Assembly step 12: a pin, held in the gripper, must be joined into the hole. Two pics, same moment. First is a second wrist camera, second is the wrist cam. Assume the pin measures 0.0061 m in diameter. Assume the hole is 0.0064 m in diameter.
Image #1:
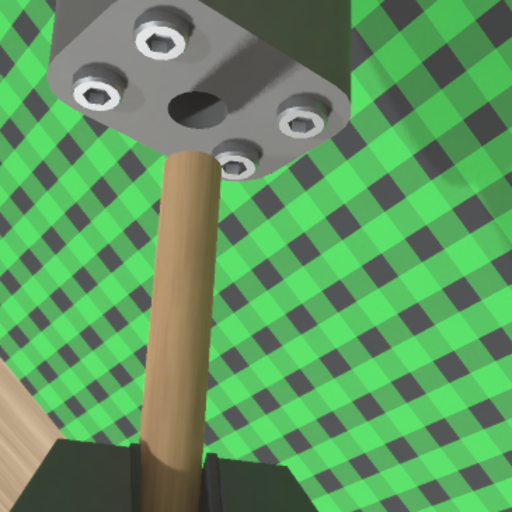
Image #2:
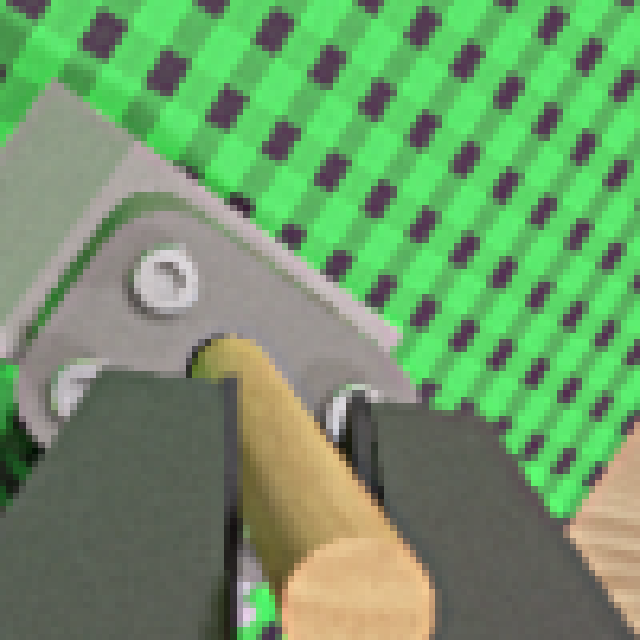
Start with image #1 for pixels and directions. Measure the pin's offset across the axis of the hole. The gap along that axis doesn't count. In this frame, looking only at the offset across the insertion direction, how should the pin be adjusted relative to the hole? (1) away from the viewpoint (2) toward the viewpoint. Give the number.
2
